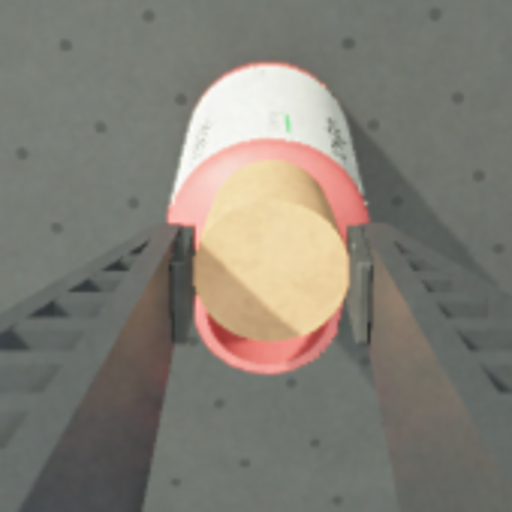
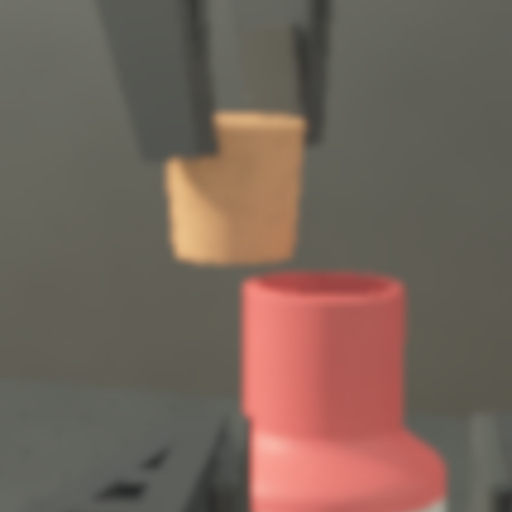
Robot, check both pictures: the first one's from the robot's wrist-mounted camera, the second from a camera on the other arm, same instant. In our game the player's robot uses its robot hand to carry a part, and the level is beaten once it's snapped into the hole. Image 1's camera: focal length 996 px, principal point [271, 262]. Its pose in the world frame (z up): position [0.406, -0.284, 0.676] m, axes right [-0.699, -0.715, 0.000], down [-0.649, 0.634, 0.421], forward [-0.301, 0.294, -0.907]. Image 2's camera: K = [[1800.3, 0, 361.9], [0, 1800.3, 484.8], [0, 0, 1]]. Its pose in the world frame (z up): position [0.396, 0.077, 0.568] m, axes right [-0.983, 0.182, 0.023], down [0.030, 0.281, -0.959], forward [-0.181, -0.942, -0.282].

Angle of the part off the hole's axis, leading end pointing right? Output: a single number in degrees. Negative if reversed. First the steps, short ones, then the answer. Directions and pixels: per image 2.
Leading end at [234, 253]
20 mm back along its center line: [234, 138]
If it were straight, that would be at [234, 138]
The difference has a component of 0.0 px left
At about 5.78 px/mm, that's 0.0 / 5.78 = 0.0 mm
Its back end leans asin(0.0 / 20) = 0° that way
So: 0
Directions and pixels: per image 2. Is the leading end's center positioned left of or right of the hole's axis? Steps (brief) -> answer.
Leading end at [234, 253], hole at [325, 285]
Gap along the axis ≈ 3.2 mm
Pushed straight in, it lands at [234, 271]
Its miss has a component of 91.5 px left
Scale that way ≈ 5.76 px/mm
Offset = 91.5 / 5.76 = 15.9 mm
So: left
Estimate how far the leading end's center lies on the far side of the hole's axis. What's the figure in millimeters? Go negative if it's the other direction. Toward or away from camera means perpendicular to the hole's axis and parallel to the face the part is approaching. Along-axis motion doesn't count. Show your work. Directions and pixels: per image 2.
Image 2: leading end at [234, 253], hole at [325, 285]
Image 1: leading end at [271, 215], hole at [268, 310]
Let g be the gap along the axis, d the offset away from image 2's camera, and s the offset to the right in image 2
s ≈ -15.9 mm
In image 2 it looks 5.3 mm out along the axis: 0.98 g + 0.17 d = 5.3
In image 1 it looks 0.4 mm across the axis (right is positive): 0.8 d + 0.6 s = 0.4
Solving: g = 3.3 mm, d = 12.4 mm
So: 12.4
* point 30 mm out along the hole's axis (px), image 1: [267, 400]
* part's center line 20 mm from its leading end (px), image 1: [271, 264]
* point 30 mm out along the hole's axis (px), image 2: [328, 106]
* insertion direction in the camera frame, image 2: [-0.02, 0.96, 0.28]
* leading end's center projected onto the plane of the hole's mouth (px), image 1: [271, 208]
